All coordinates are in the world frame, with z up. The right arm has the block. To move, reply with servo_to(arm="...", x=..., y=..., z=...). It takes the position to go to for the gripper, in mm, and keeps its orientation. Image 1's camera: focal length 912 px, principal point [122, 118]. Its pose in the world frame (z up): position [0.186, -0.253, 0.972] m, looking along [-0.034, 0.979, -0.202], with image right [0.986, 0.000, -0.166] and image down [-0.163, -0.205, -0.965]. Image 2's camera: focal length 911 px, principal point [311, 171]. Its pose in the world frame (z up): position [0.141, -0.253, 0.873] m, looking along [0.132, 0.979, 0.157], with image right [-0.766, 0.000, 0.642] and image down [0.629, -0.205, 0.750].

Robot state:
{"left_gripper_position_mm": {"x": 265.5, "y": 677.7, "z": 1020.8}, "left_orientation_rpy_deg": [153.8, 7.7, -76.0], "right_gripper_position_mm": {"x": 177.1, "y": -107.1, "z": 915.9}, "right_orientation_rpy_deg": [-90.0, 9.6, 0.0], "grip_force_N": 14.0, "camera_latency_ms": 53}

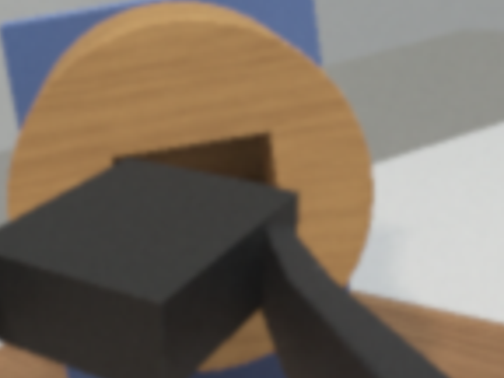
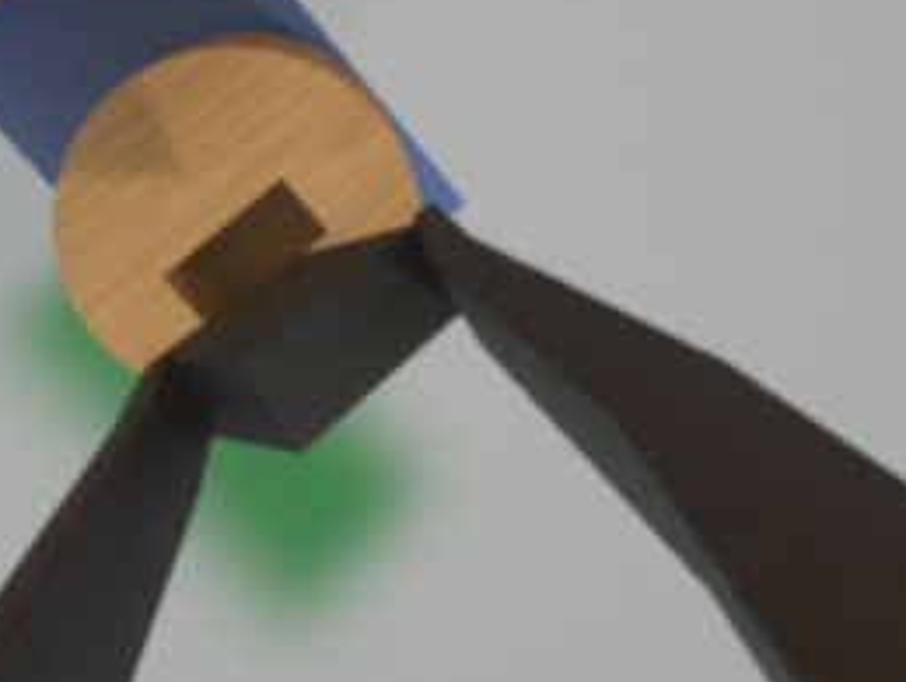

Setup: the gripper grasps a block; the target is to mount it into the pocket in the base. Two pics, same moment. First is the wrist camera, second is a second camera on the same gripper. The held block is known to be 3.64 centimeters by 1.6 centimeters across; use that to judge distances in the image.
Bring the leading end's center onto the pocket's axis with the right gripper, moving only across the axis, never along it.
servo_to(arm="right", x=177.2, y=-107.1, z=910.4)
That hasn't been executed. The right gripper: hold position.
servo_to(arm="right", x=177.1, y=-107.1, z=915.9)
